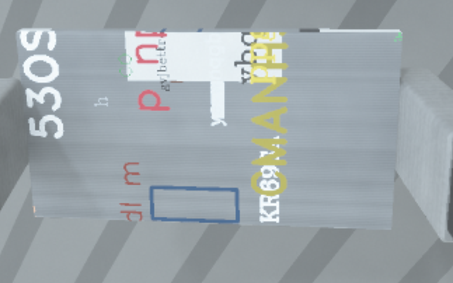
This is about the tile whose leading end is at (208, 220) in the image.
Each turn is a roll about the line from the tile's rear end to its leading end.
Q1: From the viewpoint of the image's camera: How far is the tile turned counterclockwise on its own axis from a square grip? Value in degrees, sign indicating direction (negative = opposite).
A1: -8
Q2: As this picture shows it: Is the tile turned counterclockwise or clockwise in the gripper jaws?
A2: clockwise
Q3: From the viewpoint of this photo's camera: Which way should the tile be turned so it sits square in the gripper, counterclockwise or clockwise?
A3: counterclockwise
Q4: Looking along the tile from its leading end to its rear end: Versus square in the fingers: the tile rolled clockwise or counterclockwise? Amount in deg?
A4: 8° counterclockwise
